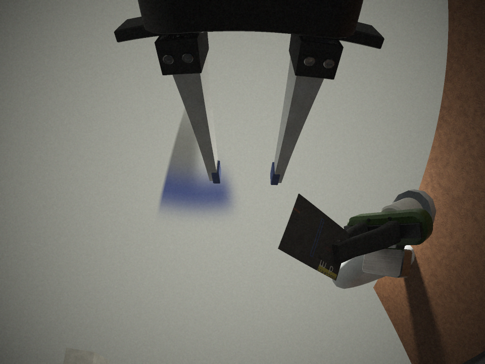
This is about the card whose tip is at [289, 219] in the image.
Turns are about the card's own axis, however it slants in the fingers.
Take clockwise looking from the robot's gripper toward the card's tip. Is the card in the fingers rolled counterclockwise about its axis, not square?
No
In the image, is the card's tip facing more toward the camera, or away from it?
Toward
